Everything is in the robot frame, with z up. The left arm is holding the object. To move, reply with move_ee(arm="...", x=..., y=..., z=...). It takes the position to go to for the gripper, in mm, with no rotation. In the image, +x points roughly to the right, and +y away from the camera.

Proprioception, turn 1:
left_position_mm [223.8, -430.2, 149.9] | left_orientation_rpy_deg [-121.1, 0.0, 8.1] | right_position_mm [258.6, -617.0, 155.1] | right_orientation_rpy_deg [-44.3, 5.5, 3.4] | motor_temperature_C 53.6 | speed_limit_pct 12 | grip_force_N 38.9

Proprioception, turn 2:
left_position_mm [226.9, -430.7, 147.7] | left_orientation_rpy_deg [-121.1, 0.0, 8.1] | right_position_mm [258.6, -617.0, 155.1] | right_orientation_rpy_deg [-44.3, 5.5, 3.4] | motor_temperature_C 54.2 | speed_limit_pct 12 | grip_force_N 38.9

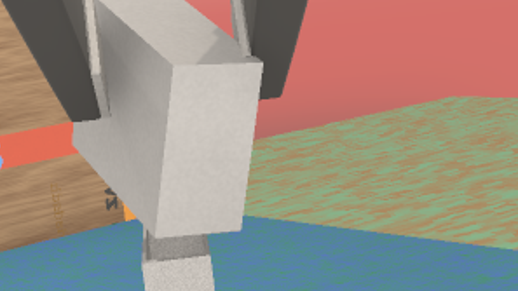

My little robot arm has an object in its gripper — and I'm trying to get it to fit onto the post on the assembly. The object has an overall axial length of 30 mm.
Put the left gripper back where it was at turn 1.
move_ee(arm="left", x=223.8, y=-430.2, z=149.9)
